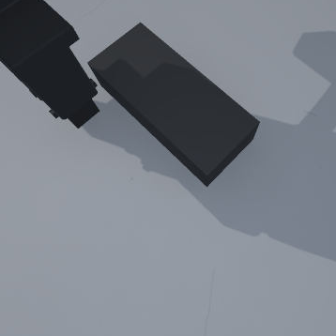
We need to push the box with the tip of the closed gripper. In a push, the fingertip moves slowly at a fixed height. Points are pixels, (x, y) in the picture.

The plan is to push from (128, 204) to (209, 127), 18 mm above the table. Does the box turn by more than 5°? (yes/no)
yes
